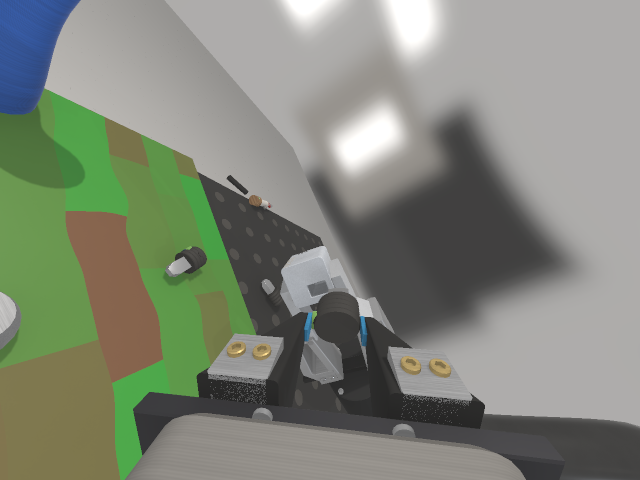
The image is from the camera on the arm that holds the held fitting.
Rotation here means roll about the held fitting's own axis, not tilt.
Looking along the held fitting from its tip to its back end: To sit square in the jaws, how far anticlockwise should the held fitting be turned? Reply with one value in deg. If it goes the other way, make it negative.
6
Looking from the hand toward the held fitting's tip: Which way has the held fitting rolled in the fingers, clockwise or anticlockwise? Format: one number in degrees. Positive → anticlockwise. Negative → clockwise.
6
